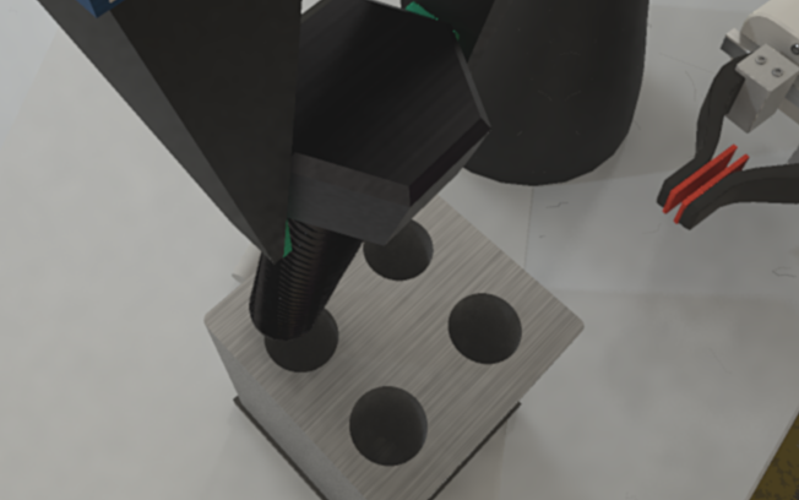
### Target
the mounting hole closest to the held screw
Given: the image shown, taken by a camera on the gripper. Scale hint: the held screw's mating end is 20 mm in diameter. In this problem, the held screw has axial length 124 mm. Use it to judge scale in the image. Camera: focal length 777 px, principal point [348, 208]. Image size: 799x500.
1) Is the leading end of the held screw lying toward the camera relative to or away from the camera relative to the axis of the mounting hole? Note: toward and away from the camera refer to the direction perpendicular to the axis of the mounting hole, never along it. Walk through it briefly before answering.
Tip at [283, 308], mounting hole at [301, 335]
Gap along the axis ≈ 5.9 mm
Pushed straight in, it lands at [284, 315]
Its miss has a component of 22.6 px away from the camera
Scale that way ≈ 3.31 px/mm
Offset = 22.6 / 3.31 = 6.8 mm
So: away
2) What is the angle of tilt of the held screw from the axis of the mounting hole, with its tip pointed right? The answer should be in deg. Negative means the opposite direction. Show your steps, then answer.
Tip at [283, 308]
50 mm back along its center line: [305, 252]
If it were straight, that would be at [269, 234]
The difference has a component of 32.7 px right
At about 4.45 px/mm, that's 32.7 / 4.45 = 7.3 mm
Its tail end leans asin(7.3 / 50) = 8° that way, so its tip points left
So: -8
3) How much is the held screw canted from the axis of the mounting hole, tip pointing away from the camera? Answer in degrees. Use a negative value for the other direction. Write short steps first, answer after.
Tip at [283, 308]
50 mm back along its center line: [305, 252]
If it were straight, that would be at [269, 234]
The difference has a component of 22.4 px toward the camera
At about 4.03 px/mm, that's 22.4 / 4.03 = 5.6 mm
Its tail end leans asin(5.6 / 50) = 6° that way, so its tip points away from the camera
So: 6
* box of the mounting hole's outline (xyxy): [263, 300, 338, 372]
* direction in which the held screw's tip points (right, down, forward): [-0.18, 0.37, 0.91]
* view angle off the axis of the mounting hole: 18°
